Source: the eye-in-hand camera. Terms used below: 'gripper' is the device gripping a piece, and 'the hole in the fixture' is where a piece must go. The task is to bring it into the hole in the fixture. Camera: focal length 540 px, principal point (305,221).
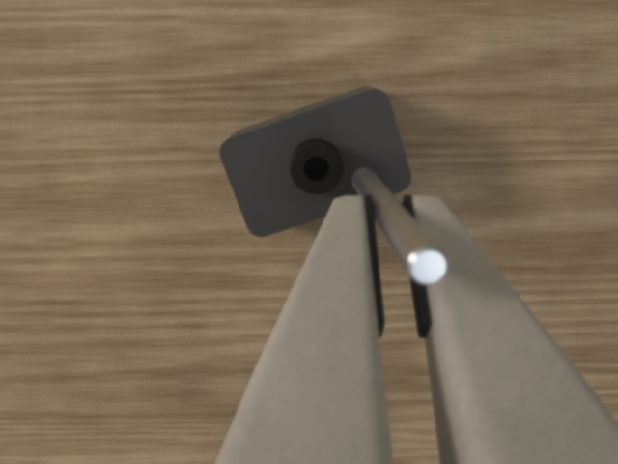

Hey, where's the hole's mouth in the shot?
(316,168)

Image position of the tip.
(363,179)

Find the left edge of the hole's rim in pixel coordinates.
(303,168)

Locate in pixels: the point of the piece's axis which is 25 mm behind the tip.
(383,205)

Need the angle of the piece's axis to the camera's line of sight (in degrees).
16

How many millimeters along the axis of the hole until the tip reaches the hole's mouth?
Can't tell exactly when looking along the axis: probably 5 to 21 mm. A look from the side would settle it.

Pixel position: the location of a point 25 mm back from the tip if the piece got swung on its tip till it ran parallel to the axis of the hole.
(376,202)

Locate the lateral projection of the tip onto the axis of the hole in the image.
(317,178)

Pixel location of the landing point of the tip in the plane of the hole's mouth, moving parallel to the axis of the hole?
(358,169)

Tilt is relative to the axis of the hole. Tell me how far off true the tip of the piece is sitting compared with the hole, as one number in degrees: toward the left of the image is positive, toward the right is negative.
3°

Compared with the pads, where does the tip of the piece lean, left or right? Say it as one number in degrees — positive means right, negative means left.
-3

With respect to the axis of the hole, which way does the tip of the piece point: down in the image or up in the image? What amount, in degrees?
1 degree up

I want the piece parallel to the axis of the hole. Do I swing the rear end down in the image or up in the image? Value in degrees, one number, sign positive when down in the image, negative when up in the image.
-1
